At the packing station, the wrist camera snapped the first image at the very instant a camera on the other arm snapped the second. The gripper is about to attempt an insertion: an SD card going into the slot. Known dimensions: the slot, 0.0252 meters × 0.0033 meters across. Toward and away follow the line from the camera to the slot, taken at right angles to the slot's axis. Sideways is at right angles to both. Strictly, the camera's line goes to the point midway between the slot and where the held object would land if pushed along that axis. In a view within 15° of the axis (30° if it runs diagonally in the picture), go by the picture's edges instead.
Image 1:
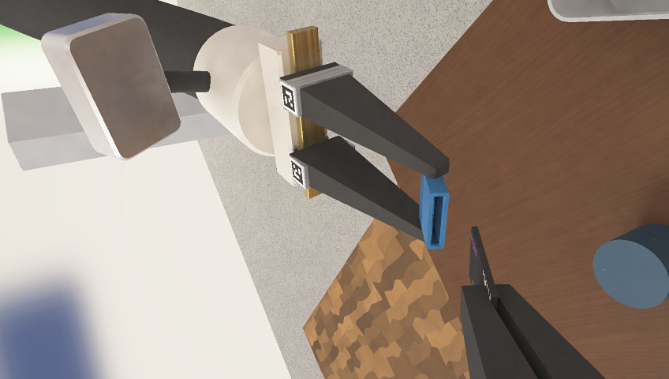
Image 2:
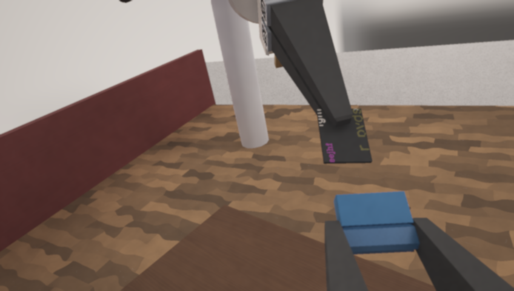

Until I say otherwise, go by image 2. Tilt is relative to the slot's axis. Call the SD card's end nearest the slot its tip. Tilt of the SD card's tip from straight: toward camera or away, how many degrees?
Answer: Away, 3.5°
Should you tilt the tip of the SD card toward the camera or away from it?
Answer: toward
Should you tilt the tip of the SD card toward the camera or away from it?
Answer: toward
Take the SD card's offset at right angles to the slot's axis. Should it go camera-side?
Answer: Yes.
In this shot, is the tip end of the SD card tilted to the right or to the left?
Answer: It's tilted to the left.
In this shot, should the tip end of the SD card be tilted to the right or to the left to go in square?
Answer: It should be tilted to the right.
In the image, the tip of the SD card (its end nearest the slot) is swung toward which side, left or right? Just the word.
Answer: left
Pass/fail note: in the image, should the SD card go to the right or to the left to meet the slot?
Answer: To the right
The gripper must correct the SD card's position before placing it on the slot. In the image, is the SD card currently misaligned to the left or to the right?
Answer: To the left
